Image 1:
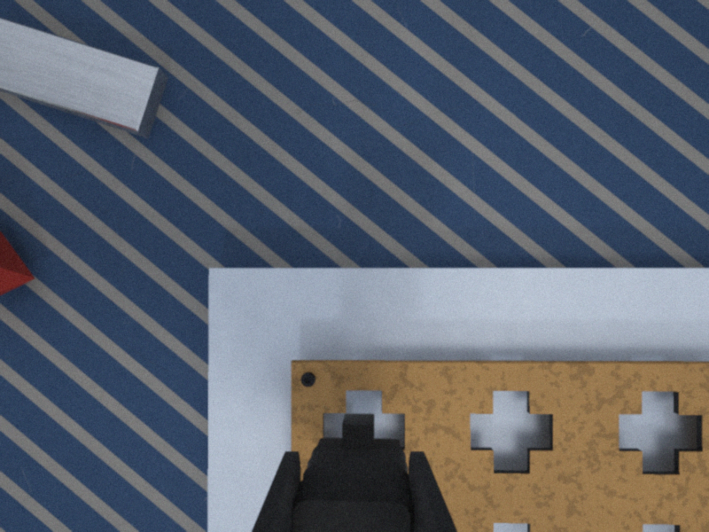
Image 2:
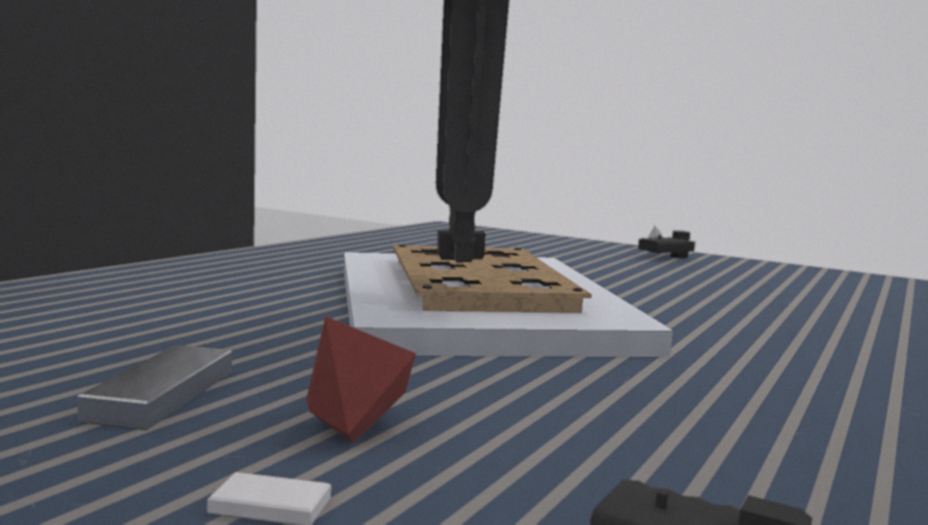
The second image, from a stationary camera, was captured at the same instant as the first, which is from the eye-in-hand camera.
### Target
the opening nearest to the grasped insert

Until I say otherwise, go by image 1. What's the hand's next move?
Move the grasped insert 1.2 mm right and 1.8 mm toward the camera. Then push it straight in.
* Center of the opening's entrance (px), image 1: (363, 431)
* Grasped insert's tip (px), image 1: (359, 451)
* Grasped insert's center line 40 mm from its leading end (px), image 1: (352, 517)
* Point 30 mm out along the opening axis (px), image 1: (364, 471)
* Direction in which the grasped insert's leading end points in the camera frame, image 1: [0.05, 0.05, 1.00]
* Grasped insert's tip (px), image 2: (460, 258)
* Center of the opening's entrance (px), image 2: (455, 281)
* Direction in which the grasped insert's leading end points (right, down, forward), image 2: [-0.03, 0.98, 0.20]
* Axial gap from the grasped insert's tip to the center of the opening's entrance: 11.9 mm
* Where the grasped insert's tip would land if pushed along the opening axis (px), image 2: (459, 282)
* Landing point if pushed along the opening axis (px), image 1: (360, 437)
